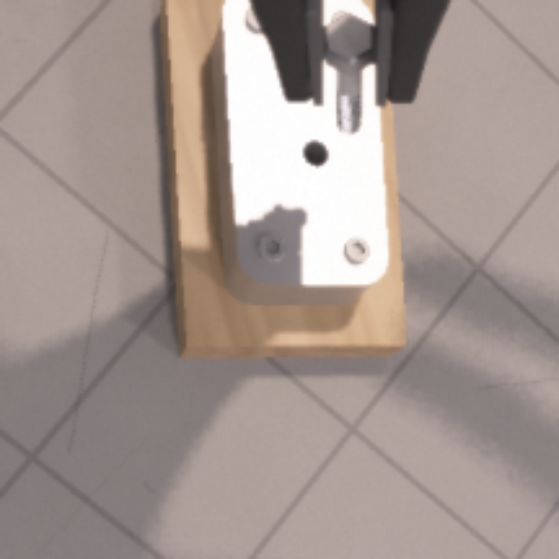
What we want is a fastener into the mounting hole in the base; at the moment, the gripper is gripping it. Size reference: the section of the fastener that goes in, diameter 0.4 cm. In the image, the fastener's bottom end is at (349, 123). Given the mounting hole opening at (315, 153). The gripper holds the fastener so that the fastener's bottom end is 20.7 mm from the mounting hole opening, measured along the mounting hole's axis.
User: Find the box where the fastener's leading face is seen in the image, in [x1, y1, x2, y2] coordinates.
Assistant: [335, 110, 363, 136]

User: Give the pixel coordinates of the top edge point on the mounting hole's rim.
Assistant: (315, 139)

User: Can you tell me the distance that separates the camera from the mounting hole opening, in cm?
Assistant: 19.3 cm

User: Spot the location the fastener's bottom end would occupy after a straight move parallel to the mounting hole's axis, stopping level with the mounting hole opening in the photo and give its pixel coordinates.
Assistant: (316, 174)

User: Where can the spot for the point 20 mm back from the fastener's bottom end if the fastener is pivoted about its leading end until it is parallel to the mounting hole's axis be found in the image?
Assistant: (390, 60)

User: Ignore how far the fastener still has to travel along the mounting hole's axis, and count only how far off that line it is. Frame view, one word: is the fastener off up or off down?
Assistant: down

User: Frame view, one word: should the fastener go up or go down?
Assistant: up

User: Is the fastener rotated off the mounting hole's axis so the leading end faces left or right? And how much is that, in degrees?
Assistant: right, 15 degrees

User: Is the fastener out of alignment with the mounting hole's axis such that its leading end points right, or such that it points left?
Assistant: right

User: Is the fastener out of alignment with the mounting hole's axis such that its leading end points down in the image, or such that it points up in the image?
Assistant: down
